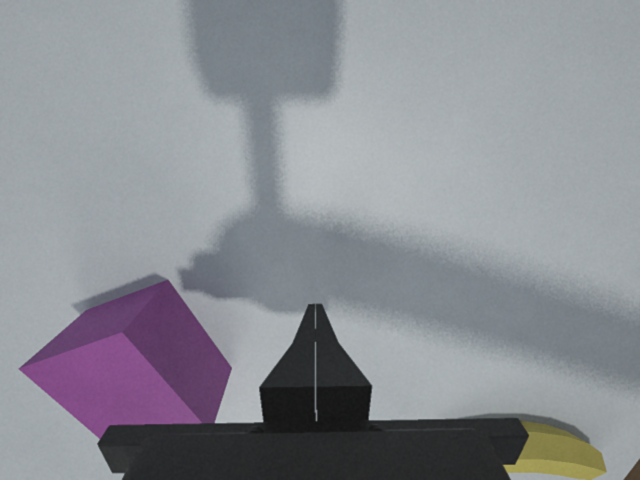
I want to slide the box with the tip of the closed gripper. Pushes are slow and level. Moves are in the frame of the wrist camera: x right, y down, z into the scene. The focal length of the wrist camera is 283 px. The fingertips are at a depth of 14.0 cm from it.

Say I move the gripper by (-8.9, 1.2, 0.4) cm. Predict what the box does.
It slides, and turns counterclockwise by about 25° (seen from above).

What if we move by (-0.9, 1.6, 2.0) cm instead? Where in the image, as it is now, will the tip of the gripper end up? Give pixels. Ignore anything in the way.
(299, 333)
